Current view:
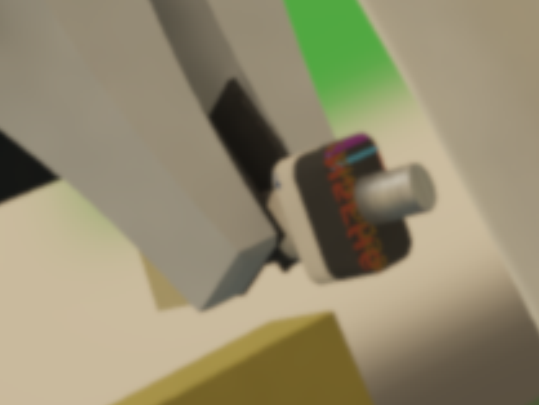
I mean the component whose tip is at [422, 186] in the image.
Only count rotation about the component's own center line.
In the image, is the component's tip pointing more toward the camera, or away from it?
Toward

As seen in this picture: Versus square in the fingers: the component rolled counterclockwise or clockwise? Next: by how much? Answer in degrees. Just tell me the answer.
0 degrees

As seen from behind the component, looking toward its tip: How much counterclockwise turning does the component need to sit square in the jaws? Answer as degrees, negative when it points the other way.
0
